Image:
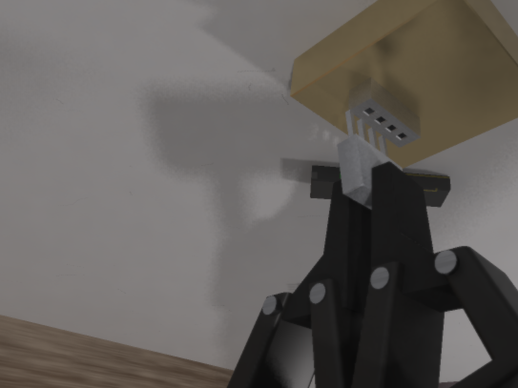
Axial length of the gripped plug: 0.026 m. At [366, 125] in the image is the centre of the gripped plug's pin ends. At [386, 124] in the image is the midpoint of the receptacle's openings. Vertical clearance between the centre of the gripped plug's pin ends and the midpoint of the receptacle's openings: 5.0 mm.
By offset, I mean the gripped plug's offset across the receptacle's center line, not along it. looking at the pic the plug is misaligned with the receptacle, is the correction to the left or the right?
to the right

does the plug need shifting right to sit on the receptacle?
yes

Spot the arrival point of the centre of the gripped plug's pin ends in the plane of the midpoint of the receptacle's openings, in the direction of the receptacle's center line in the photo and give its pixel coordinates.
[366, 111]

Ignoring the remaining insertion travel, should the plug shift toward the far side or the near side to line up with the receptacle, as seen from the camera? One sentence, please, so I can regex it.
It should shift toward the far side.

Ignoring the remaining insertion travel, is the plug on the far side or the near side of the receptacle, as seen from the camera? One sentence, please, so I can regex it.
It is on the near side.

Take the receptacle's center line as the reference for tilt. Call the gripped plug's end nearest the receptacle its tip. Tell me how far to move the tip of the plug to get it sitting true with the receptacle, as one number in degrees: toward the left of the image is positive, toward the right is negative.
-8°

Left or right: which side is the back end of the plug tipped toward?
Right

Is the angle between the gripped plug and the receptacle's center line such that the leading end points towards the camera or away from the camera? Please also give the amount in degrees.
Away, 2°

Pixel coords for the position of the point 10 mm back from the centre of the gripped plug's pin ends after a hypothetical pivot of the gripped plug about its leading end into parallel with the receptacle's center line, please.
[365, 154]

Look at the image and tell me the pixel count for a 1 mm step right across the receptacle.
3.4

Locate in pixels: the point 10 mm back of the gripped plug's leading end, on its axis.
[370, 154]

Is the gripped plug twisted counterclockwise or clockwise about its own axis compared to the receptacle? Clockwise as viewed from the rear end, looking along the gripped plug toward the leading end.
Clockwise

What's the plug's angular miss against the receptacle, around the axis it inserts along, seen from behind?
5 degrees clockwise
